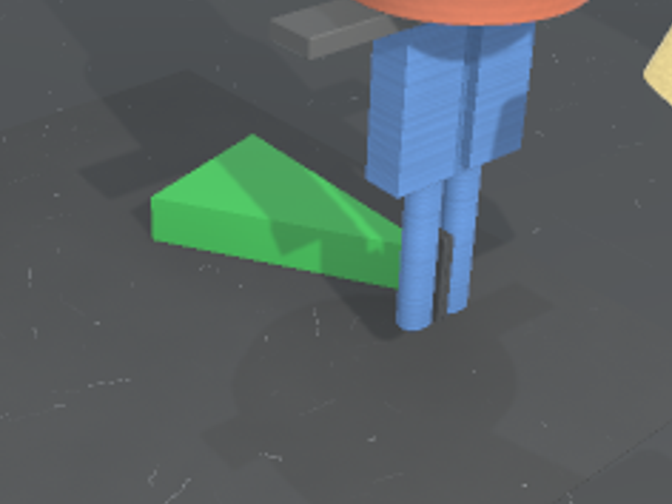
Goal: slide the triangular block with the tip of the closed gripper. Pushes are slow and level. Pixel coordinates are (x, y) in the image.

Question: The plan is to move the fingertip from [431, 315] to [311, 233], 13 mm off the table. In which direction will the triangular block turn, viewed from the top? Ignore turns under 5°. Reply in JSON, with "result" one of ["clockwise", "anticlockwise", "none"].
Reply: {"result": "anticlockwise"}
